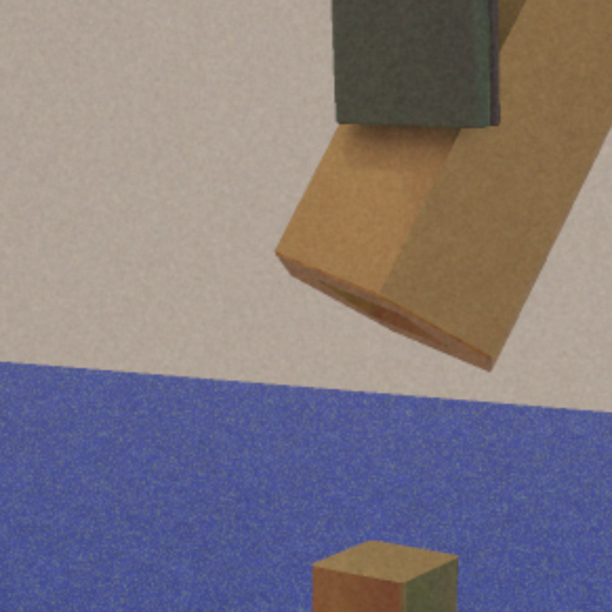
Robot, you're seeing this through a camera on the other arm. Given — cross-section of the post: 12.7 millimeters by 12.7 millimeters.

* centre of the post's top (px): x=385, y=560
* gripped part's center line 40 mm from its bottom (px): x=538, y=9
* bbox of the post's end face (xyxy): [308, 539, 461, 583]
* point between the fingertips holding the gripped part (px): x=502, y=108
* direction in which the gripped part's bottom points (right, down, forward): [-0.44, 0.89, -0.11]
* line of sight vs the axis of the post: 74°
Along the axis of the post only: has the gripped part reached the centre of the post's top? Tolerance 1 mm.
no
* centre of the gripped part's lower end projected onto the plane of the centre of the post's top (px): x=384, y=557
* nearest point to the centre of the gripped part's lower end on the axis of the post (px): x=387, y=317
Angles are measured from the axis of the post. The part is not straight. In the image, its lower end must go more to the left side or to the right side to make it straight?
right
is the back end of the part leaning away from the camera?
yes
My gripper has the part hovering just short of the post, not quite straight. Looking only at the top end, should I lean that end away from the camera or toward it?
Toward the camera.
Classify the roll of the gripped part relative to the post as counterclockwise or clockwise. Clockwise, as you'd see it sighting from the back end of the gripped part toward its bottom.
clockwise
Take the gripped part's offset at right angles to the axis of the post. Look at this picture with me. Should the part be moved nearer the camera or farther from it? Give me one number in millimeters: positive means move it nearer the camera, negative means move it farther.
+1.3 mm
